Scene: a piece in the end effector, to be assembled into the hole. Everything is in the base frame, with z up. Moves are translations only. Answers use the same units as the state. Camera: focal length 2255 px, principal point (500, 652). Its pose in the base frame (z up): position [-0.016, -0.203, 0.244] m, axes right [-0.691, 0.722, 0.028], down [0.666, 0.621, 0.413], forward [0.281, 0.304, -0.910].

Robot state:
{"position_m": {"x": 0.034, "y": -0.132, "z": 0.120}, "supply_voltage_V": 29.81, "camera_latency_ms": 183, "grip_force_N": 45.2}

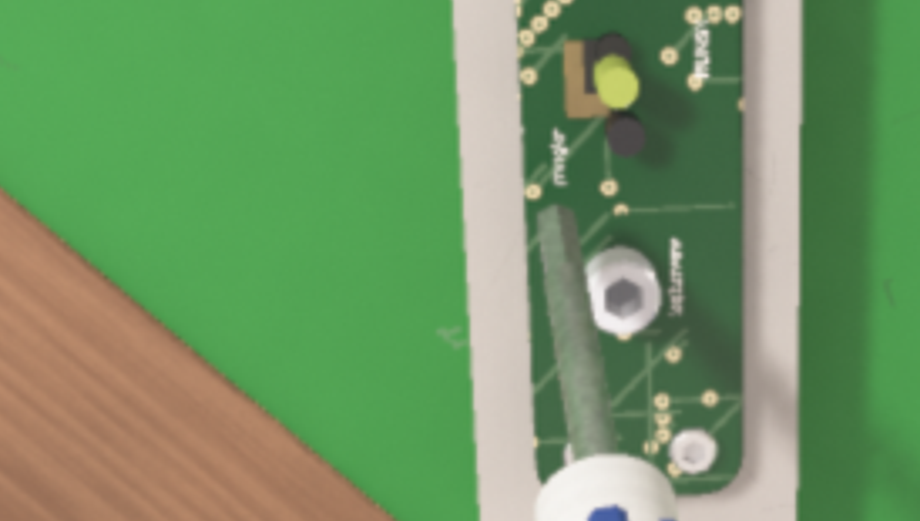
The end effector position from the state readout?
{"x": 0.034, "y": -0.132, "z": 0.120}
